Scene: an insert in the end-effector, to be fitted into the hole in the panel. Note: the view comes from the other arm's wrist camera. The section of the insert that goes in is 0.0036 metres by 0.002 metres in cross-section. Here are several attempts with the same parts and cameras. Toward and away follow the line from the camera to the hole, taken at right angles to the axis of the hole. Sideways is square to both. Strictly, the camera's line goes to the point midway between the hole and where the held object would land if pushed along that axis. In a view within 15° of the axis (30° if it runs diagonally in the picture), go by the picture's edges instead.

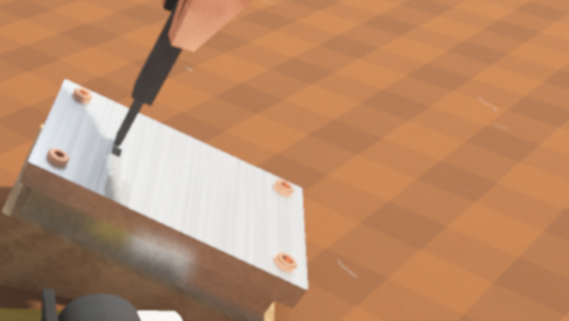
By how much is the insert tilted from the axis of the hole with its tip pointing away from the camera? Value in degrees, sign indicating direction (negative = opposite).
6
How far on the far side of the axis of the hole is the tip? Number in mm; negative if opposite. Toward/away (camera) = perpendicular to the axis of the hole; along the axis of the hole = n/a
3.4

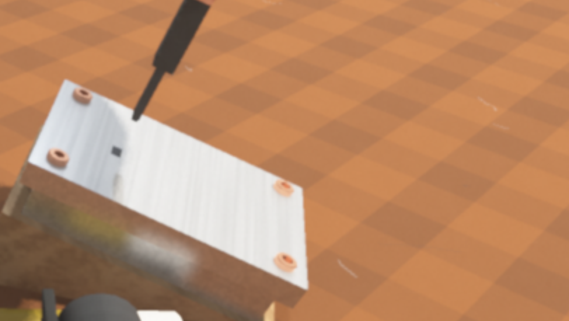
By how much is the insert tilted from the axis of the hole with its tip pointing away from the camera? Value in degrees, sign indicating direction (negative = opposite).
0
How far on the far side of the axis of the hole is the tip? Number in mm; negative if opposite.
0.0

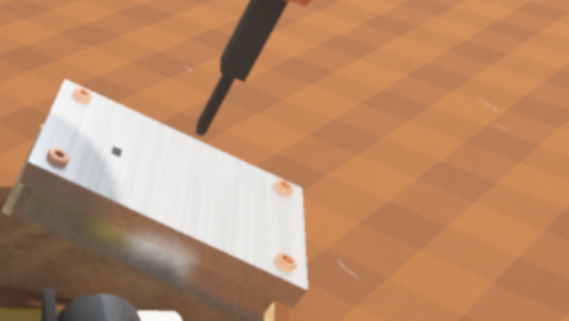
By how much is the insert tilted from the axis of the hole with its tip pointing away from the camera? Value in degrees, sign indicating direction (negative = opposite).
2
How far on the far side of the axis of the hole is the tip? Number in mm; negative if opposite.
-18.6
